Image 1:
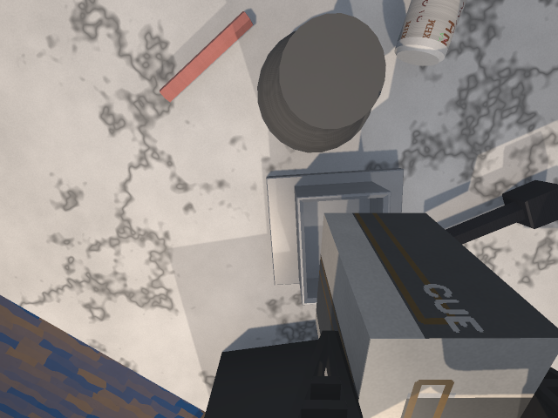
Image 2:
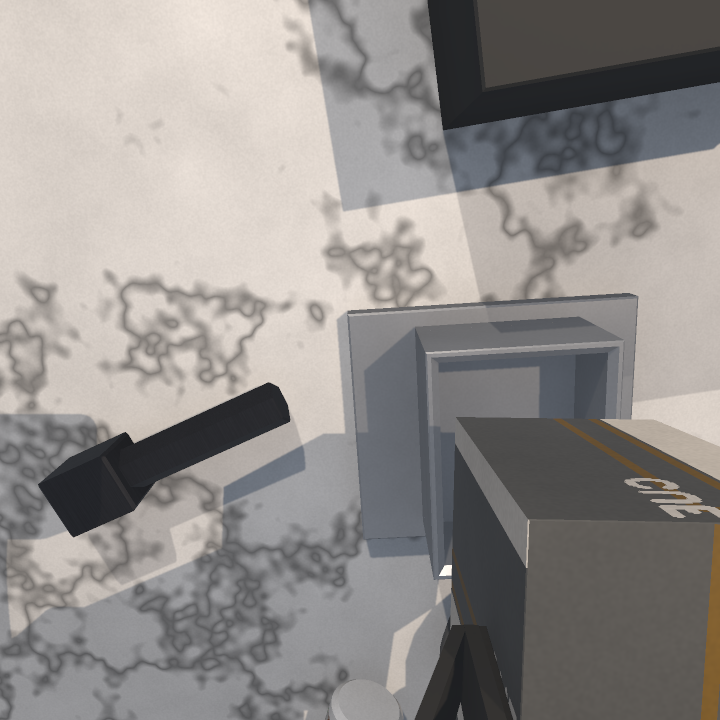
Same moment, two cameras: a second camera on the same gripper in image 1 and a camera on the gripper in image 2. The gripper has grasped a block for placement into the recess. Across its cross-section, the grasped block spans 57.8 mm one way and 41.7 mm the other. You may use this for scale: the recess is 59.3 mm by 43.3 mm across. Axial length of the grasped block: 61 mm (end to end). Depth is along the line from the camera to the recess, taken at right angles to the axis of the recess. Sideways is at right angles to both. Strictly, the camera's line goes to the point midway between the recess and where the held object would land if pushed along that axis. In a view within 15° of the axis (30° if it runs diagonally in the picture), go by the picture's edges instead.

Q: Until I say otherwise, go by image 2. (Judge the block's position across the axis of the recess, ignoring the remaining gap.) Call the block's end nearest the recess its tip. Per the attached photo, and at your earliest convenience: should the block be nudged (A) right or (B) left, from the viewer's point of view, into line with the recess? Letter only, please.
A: A

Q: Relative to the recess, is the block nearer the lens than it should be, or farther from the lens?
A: Farther

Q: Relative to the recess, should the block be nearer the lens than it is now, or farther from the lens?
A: Nearer

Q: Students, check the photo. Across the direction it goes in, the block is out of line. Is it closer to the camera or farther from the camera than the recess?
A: Farther

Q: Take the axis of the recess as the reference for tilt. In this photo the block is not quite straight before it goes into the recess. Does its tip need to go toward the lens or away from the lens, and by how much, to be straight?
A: Toward the lens, 9°

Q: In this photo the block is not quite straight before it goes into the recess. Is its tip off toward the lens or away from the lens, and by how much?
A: Away from the lens, 9°

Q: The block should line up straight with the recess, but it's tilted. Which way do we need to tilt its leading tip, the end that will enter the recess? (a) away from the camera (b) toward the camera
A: b

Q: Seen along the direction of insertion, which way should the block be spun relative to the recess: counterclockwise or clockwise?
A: It should be spun counterclockwise.
